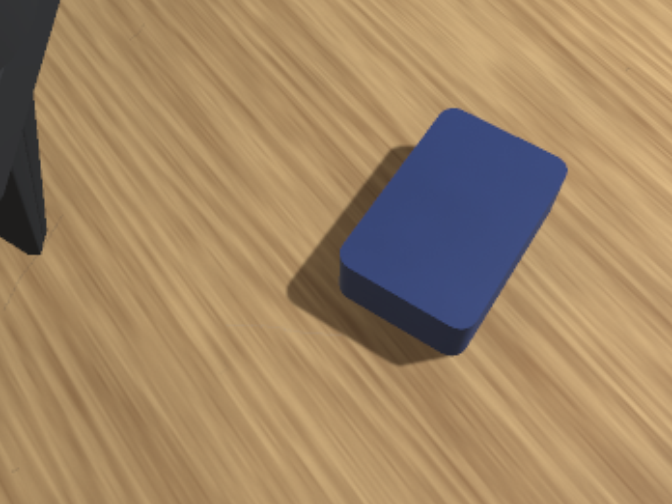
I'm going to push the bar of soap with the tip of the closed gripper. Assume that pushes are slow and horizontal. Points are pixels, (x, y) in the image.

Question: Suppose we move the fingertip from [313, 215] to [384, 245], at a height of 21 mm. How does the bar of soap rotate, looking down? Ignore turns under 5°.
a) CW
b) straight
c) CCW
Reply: c

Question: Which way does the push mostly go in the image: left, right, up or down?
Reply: right
